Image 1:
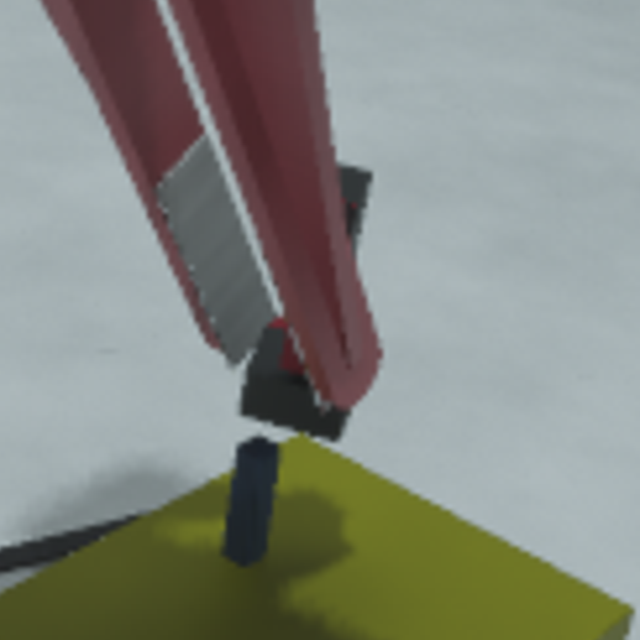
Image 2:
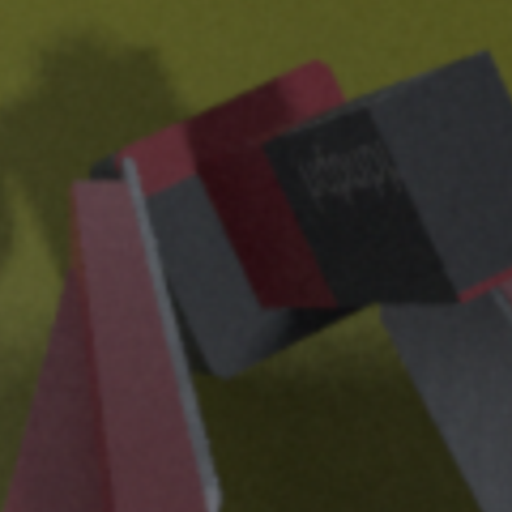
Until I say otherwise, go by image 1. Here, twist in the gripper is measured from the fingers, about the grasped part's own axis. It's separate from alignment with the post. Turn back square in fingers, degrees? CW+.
+25°
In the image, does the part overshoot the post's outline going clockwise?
No.
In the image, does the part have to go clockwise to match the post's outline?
Yes.
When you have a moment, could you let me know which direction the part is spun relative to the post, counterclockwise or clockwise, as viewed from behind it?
Counterclockwise
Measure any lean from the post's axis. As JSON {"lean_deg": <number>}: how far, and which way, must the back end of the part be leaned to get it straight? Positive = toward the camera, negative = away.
{"lean_deg": -8}
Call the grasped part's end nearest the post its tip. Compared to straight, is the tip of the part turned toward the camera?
No
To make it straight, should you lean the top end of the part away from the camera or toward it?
away
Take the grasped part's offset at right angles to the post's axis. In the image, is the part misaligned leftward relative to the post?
No
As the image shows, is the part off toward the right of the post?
Yes
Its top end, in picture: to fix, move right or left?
left
